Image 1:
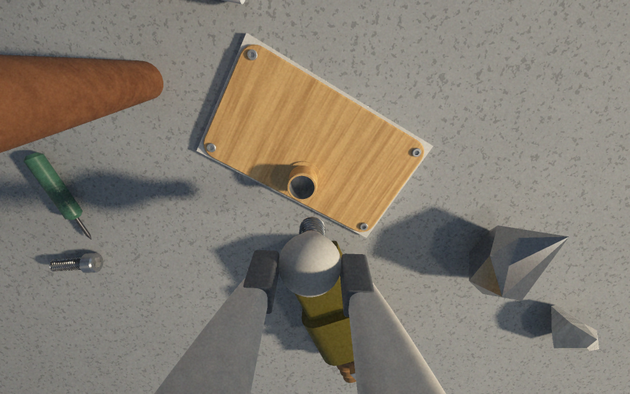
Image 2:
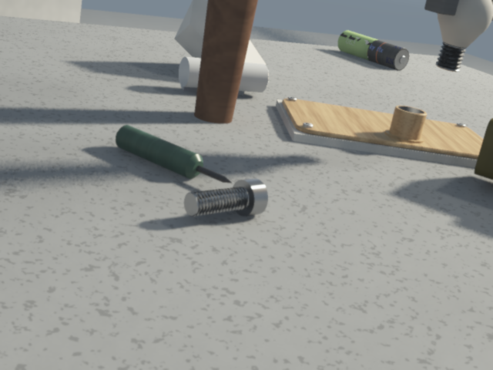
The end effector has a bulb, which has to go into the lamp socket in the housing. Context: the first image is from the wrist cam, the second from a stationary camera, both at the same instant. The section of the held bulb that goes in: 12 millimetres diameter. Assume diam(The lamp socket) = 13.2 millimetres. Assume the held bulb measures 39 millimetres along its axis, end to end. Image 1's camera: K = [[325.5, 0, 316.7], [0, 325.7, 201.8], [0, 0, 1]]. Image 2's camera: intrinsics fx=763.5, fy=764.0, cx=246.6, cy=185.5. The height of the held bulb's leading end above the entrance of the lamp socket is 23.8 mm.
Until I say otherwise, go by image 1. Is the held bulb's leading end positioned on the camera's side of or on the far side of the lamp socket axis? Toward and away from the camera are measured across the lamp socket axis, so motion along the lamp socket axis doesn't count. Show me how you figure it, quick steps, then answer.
Image 1: leading end at [312, 226], lamp socket at [302, 187]
Image 2: leading end at [447, 68], lamp socket at [411, 109]
Let g be the gap along the axis, d the offset away from image 1's camera, and s the offset to the right in image 1
s ≈ 6.7 mm
In image 1 it looks 17.5 mm out along the axis: 0.37 g + 0.93 d - 0.05 s = 17.5
In image 2 it looks 22.9 mm out along the axis: 0.98 g - 0.14 d + 0.14 s = 22.9
Solving: g = 23.8 mm, d = 9.7 mm
Answer: Far side
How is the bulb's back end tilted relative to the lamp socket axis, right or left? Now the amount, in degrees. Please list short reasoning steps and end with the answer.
Leading end at [312, 226]
30 mm back along its center line: [309, 269]
If it were straight, that would be at [311, 264]
The difference has a component of 1.0 px left
At about 2.6 px/mm, that's 1.0 / 2.6 = 0.4 mm
Its back end leans asin(0.4 / 30) = 1° that way, so its leading end points right
Answer: 1 deg left
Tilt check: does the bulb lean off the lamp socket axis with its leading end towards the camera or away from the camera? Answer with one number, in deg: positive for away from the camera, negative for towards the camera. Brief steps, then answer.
If it were straight, the bulb would be seen about 29° from end-on
It's seen about 33° from end-on
Its back end leans 33 - 29 = 4° away from the camera, so its leading end points towards the camera
Answer: -4
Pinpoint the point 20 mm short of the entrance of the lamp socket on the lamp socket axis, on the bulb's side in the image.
[299, 203]
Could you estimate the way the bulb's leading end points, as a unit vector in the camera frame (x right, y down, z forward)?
[0.03, -0.49, 0.87]
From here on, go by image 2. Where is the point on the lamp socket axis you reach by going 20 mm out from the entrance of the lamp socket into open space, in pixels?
[421, 69]
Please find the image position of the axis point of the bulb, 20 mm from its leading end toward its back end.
[460, 26]
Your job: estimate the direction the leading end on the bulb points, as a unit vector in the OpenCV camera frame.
[-0.20, 0.89, 0.40]
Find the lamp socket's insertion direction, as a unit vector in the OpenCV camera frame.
[-0.17, 0.93, 0.33]
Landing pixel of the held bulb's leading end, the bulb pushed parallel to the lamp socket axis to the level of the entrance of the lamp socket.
[434, 116]
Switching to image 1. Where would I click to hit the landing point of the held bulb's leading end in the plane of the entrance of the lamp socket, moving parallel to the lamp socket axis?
[313, 205]
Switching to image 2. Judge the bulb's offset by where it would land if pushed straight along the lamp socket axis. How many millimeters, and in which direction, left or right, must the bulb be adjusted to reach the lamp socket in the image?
11.5 mm, left
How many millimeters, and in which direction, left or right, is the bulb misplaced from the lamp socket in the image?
11.5 mm, right
